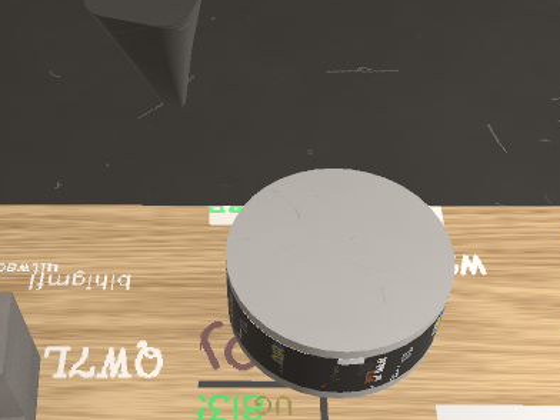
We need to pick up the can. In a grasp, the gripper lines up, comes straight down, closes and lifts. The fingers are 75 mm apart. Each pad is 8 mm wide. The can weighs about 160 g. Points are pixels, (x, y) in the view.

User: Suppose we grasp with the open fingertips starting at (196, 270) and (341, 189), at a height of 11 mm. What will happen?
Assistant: It slips out as the fingers close.
